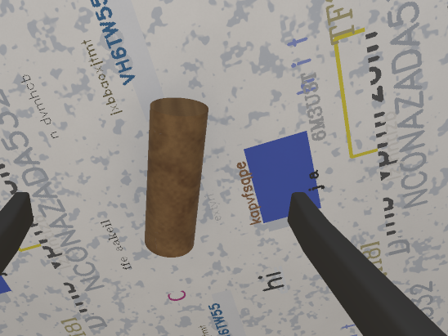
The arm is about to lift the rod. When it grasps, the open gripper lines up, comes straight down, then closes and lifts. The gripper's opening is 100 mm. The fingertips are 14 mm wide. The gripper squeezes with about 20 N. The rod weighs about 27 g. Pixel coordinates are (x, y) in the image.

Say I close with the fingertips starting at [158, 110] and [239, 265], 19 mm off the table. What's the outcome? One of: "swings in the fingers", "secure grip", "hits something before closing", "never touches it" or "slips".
hits something before closing
